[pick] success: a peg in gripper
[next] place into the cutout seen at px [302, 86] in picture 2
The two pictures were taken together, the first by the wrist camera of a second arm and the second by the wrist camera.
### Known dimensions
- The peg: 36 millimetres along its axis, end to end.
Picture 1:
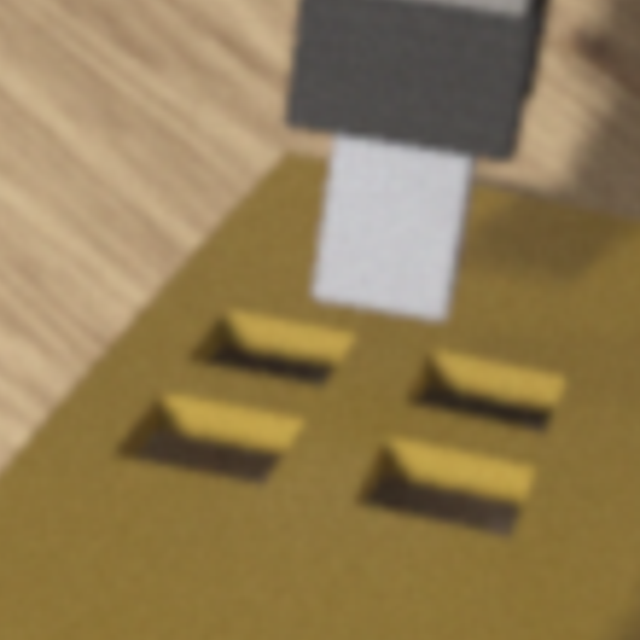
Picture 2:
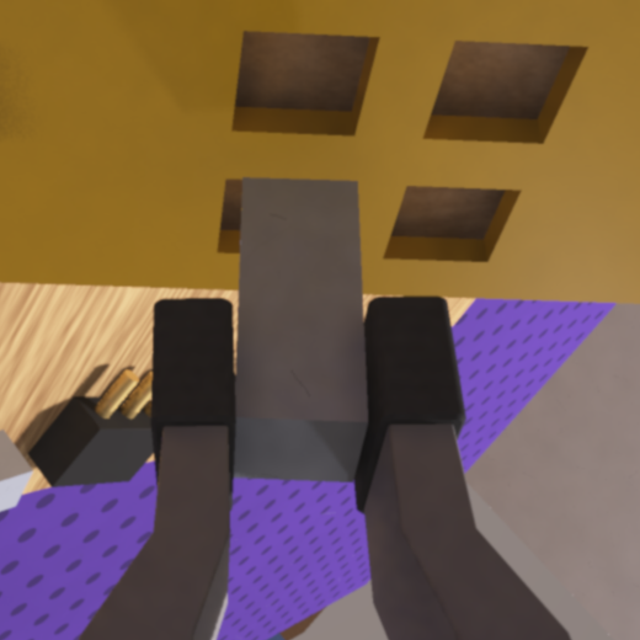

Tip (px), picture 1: [387, 288]
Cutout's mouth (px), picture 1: [486, 390]
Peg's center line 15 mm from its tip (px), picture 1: [405, 167]
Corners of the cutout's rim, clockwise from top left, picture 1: [430, 349], [565, 378], [546, 434], [402, 403]
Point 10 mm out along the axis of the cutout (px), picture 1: [499, 314]
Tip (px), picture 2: [296, 217]
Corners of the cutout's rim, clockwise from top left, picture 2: [243, 30], [380, 37], [354, 136], [231, 131]
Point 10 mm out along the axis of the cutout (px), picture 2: [306, 142]
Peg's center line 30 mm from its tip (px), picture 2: [296, 407]
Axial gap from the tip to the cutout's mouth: 10.6 mm
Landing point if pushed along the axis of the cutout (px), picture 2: [292, 159]
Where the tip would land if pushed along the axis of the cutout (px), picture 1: [375, 369]

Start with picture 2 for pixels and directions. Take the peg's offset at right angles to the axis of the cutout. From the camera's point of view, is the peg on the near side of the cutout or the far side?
The far side.

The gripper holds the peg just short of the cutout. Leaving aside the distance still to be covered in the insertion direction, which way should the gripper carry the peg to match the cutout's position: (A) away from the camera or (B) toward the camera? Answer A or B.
B

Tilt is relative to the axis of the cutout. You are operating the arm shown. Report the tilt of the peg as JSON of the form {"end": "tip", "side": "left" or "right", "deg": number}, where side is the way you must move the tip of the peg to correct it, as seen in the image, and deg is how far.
{"end": "tip", "side": "left", "deg": 3}

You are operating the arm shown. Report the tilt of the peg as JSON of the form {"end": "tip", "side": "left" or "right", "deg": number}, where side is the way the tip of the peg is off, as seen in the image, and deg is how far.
{"end": "tip", "side": "right", "deg": 3}

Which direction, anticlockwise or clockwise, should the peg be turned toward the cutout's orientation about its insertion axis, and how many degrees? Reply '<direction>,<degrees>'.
clockwise,4

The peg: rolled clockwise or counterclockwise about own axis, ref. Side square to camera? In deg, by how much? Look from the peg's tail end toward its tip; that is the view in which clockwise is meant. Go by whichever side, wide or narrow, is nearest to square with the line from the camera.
Clockwise, 4°
